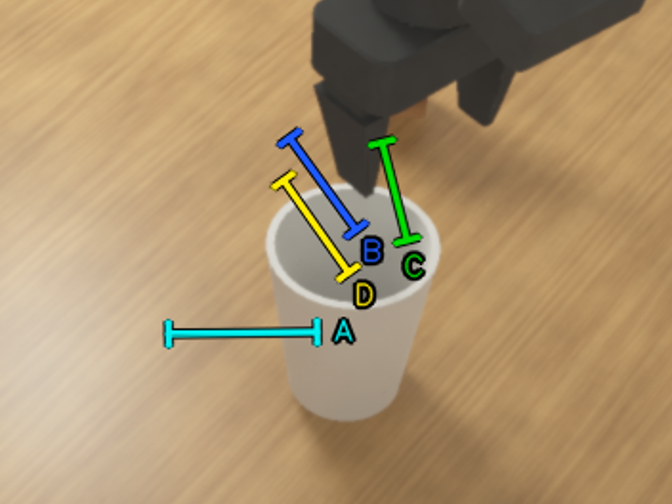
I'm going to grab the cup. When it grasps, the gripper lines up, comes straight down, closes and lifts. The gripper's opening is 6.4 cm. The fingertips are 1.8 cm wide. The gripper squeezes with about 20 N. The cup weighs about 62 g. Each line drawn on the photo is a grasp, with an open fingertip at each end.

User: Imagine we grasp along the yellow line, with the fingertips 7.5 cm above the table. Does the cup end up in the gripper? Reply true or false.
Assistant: true
